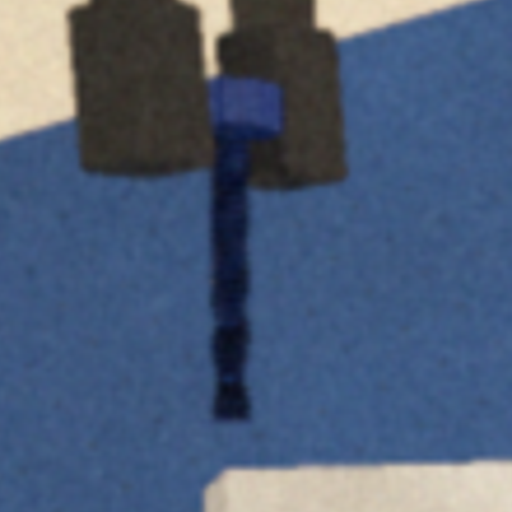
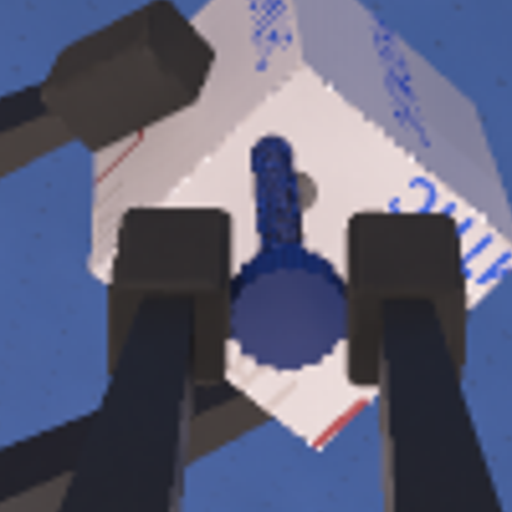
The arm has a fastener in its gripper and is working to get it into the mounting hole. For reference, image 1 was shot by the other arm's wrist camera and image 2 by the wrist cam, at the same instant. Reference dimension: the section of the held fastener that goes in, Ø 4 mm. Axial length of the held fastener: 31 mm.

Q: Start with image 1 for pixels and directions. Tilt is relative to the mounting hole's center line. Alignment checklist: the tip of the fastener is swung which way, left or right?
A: left
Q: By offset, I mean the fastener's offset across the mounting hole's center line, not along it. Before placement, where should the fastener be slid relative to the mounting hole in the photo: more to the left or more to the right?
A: It should be slid more to the right.
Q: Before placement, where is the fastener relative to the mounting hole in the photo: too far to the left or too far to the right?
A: It's too far to the left.
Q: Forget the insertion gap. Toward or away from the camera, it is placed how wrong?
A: Too far away from the camera
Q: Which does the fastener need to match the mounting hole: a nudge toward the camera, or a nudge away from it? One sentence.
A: It needs a nudge toward the camera.
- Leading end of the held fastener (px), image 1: (231, 423)
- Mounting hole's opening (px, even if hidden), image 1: (305, 480)
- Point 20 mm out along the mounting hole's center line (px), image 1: (296, 261)
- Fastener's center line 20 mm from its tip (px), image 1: (229, 205)
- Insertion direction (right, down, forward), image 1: [0.04, 1.00, -0.01]
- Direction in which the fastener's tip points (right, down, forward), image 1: [0.01, 1.00, 0.02]
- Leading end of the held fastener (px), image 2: (272, 152)
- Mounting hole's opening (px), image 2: (293, 192)
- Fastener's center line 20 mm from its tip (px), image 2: (282, 256)
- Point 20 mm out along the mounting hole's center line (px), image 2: (307, 286)
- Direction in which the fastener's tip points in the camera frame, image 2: [-0.13, -0.41, 0.90]
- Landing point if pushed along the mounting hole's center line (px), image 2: (269, 129)
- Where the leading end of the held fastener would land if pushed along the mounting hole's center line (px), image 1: (234, 484)
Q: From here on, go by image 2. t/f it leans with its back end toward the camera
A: false
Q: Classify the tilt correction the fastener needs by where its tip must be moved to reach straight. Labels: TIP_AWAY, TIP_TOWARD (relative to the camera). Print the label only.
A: TIP_AWAY
